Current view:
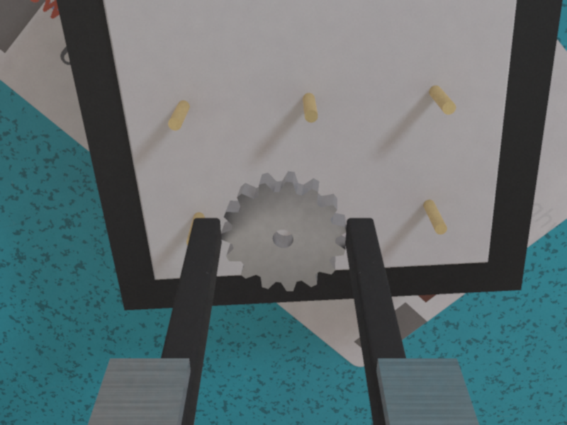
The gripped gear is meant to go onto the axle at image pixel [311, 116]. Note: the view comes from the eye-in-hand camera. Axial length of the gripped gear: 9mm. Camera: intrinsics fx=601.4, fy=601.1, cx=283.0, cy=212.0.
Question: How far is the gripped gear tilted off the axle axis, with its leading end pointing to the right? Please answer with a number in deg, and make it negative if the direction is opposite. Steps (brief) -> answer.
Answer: Leading end at (285, 226)
10 mm back along its center line: (282, 240)
If it were straight, that would be at (285, 240)
The difference has a component of 2.6 px to the left
At about 2.79 px/mm, that's 2.6 / 2.79 = 0.9 mm
Its tail end leans asin(0.9 / 10) = 5° that way, so its leading end points to the right
Answer: 5
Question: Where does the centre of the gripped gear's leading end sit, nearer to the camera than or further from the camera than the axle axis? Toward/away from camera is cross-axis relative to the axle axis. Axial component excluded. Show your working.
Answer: Leading end at (285, 226), axle at (311, 116)
Gap along the axis ≈ 46.3 mm
Pushed straight on, it lands at (284, 177)
Its miss has a component of 58.8 px further from the camera
Scale that way ≈ 2.18 px/mm
Offset = 58.8 / 2.18 = 27.0 mm
Answer: further
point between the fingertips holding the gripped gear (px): (283, 230)
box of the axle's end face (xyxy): [304, 109, 317, 122]
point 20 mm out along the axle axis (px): (313, 132)
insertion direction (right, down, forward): [0.00, -0.45, 0.89]
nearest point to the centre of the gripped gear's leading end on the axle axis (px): (317, 157)
